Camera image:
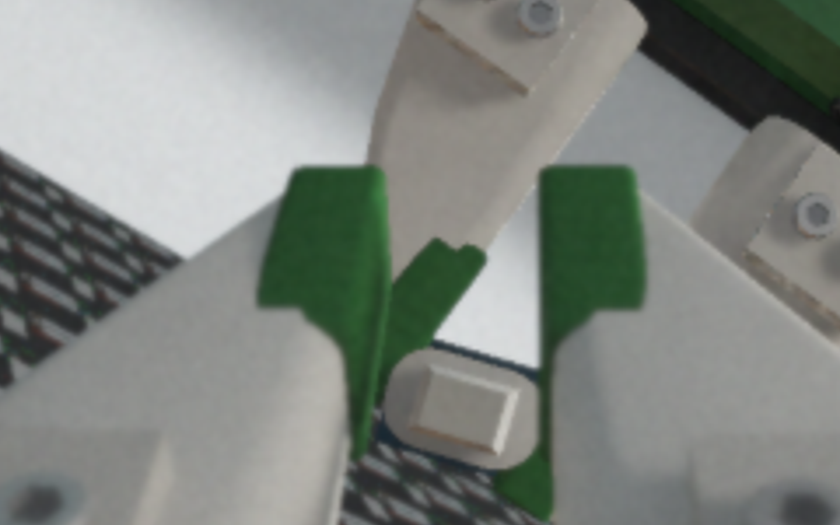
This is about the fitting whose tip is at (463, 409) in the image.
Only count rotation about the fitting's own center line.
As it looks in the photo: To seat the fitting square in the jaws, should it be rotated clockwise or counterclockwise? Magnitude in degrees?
Clockwise, 20°

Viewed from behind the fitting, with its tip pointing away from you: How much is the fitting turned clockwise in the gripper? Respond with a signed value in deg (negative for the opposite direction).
20
